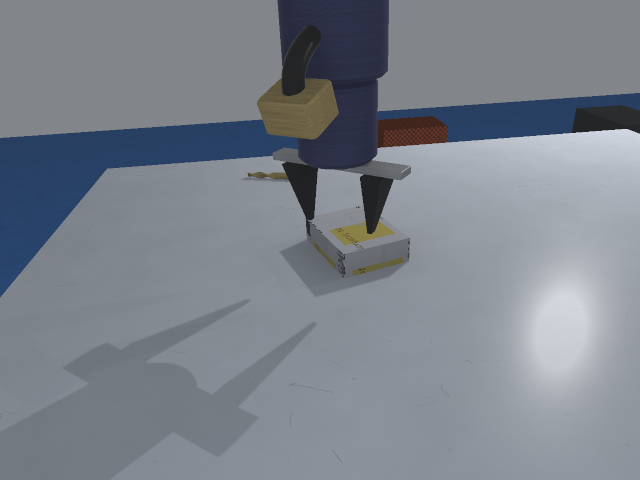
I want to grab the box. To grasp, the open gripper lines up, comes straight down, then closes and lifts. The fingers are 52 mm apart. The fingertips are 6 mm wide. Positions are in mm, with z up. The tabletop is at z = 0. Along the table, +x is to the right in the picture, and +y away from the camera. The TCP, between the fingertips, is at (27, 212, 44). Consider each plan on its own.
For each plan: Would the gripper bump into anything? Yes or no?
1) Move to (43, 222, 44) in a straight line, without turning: No
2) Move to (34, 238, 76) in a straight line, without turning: No
